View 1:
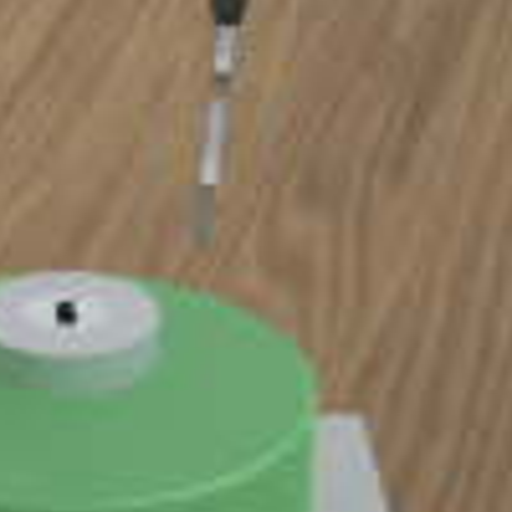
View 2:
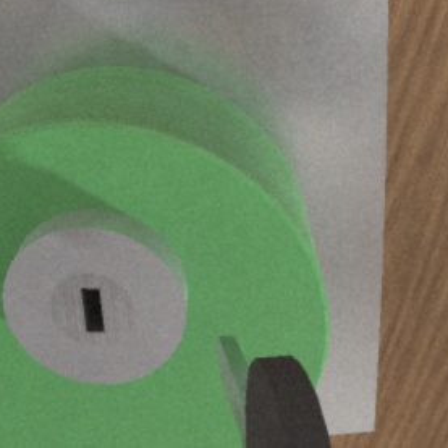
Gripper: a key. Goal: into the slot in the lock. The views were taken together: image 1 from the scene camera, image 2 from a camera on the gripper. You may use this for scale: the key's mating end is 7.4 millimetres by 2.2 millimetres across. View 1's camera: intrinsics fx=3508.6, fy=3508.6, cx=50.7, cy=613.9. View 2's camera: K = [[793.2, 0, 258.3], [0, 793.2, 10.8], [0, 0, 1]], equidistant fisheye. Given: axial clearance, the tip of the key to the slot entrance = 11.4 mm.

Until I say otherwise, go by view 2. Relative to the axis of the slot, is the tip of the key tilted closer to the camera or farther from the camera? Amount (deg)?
17.1° farther
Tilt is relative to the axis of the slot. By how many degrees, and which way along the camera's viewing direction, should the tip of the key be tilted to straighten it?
17.1° toward the camera
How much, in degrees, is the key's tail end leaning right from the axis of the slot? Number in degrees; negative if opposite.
3.6
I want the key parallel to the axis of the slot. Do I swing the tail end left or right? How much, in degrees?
3.6° left
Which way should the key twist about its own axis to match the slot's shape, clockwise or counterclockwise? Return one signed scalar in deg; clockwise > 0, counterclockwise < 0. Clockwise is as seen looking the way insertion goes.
-1.2
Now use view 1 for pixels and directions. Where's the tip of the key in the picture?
(199, 245)
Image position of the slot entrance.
(65, 312)
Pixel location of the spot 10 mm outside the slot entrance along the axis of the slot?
(66, 254)
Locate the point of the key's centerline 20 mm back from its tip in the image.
(214, 115)
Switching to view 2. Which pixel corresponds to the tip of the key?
(224, 354)
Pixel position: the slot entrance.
(92, 310)
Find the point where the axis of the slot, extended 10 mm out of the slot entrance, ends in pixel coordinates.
(83, 345)
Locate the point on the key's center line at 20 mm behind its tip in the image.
(244, 404)
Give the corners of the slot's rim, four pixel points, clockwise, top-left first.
(80, 288), (99, 288), (105, 332), (86, 332)
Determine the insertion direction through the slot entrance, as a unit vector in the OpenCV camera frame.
[-0.05, -0.17, 0.98]
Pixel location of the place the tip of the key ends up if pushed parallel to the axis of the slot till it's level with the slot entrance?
(224, 313)
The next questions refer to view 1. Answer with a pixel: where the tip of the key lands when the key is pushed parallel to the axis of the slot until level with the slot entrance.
(197, 312)
